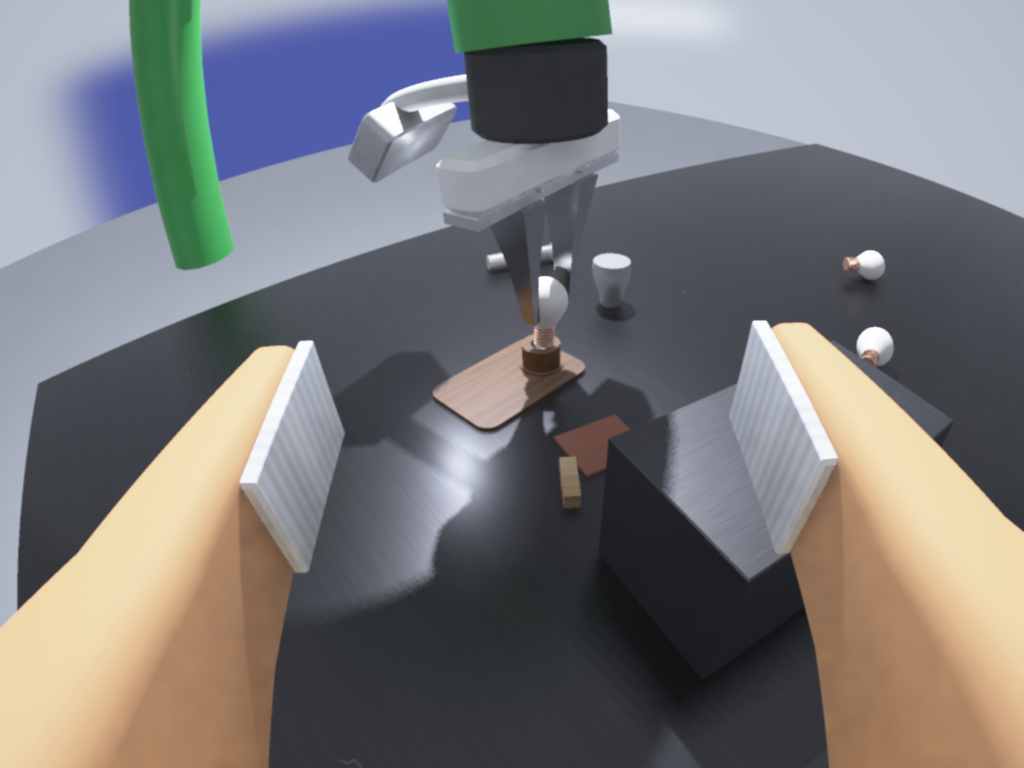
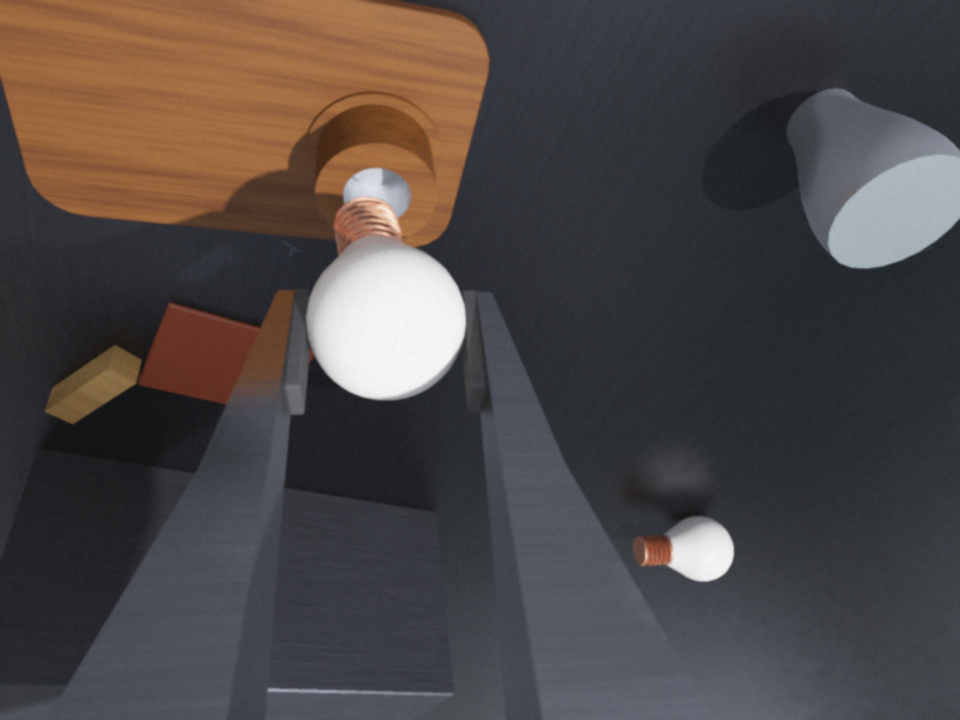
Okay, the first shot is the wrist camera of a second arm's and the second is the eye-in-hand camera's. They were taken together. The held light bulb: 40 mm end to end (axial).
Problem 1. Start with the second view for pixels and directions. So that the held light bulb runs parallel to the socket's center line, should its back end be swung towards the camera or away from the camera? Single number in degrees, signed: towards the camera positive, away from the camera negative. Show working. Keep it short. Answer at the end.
If it were straight, the held light bulb would be seen about 38° from end-on
It's seen about 37° from end-on
Its back end leans 38 - 37 = 1° towards the camera, so its leading end points away from the camera
So: -1
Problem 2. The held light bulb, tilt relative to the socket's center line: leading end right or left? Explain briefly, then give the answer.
Leading end at (365, 221)
30 mm back along its center line: (389, 334)
If it were straight, that would be at (370, 339)
The difference has a component of 19.6 px right
At about 6.31 px/mm, that's 19.6 / 6.31 = 3.1 mm
Its back end leans asin(3.1 / 30) = 6° that way, so its leading end points left
So: left
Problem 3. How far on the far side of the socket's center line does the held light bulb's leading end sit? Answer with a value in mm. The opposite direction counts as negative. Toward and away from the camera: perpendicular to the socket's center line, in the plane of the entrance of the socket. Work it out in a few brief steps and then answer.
The second view: leading end at (365, 221), socket at (377, 196)
The first view: leading end at (544, 343), socket at (540, 343)
Let g be the gap along the axis, d the offset away from the second view's camera, and s the offset to the right in the second view
s ≈ -2.4 mm
In the second view it looks 4.4 mm out along the axis: 0.59 g + 0.8 d + 0.01 s = 4.4
In the first view it looks -0.4 mm out along the axis: 0.85 g - 0.3 d + 0.43 s = -0.4
Solving: g = 2.1 mm, d = 4.0 mm
So: 4.0
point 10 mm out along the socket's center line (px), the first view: (540, 328)
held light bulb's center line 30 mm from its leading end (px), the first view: (545, 295)
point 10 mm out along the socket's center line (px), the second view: (379, 231)
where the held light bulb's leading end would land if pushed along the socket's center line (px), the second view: (365, 213)
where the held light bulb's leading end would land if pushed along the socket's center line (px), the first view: (544, 347)
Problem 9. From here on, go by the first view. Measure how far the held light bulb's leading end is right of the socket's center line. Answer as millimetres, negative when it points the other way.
1.8
